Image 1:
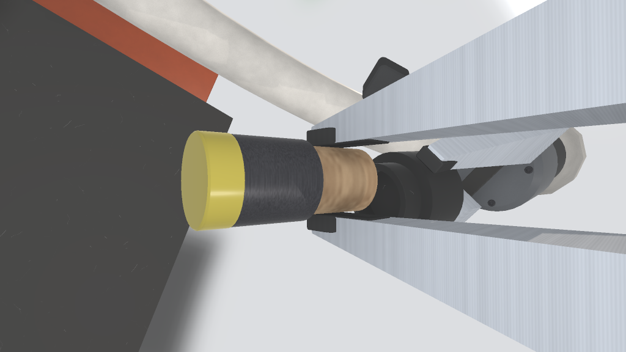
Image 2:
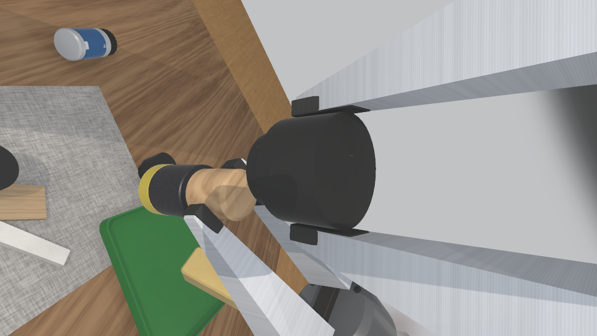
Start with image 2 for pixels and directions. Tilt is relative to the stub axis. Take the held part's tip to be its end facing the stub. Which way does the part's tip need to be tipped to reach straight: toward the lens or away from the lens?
Toward the lens, by 5.3°.
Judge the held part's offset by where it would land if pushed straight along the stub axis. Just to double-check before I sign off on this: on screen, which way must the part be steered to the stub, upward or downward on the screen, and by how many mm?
Downward, 12 mm
